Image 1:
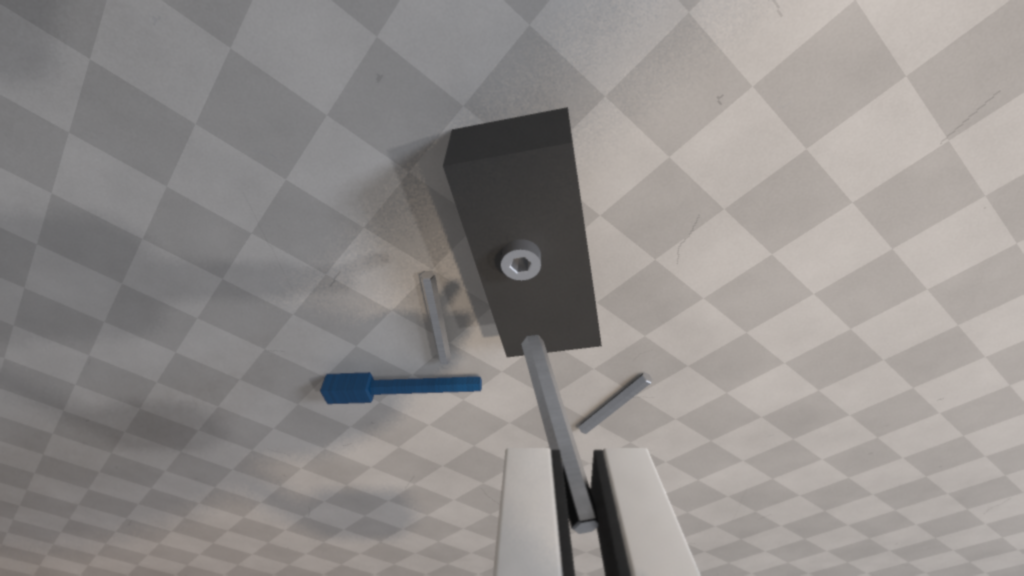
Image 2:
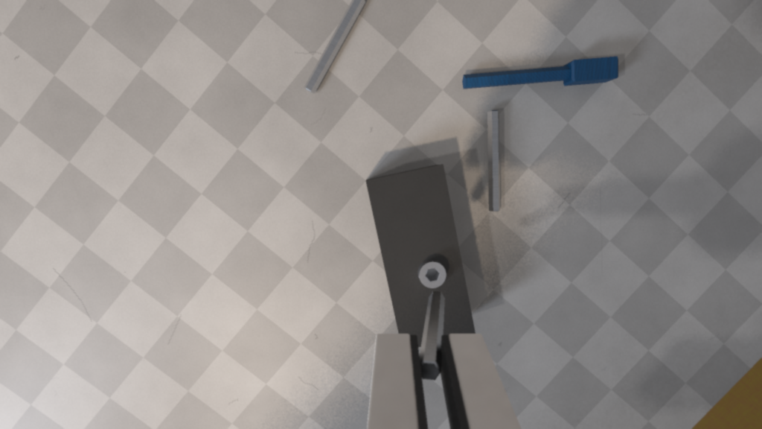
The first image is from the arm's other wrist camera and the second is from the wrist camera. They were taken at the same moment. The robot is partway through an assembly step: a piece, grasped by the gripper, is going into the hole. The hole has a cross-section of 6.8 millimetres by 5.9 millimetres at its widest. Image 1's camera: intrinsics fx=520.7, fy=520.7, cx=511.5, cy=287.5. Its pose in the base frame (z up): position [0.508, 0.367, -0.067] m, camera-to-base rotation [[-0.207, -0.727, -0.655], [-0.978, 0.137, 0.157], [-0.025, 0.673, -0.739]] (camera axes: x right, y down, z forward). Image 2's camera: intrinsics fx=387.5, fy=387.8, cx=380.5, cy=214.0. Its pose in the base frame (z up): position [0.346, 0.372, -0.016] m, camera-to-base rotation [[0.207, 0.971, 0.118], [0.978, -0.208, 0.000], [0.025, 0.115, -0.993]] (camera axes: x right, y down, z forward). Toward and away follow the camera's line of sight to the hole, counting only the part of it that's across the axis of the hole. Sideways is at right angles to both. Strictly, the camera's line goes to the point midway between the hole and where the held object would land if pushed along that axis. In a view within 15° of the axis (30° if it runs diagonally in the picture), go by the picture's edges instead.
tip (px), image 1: (532, 341)
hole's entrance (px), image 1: (520, 265)
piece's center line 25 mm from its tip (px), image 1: (553, 414)
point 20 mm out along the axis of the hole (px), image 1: (520, 308)
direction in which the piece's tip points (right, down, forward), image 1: [-0.18, -0.63, 0.76]
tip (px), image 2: (436, 297)
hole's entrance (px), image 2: (432, 275)
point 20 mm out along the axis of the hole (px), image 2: (439, 287)
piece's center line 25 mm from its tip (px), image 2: (434, 324)
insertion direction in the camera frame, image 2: [-0.02, -0.12, 0.99]
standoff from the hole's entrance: 33.0 mm
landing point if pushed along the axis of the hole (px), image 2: (425, 275)
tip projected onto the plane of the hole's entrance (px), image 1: (531, 265)
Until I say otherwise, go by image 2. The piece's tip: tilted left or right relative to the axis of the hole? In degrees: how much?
right, 11°
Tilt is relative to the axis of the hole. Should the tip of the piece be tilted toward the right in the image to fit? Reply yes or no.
no
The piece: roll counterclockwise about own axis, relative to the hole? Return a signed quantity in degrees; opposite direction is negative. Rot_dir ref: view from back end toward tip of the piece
-12
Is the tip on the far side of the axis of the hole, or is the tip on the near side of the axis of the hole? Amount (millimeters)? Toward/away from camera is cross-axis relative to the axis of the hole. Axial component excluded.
near side, 1.8 mm
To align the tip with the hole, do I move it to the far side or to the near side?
far side
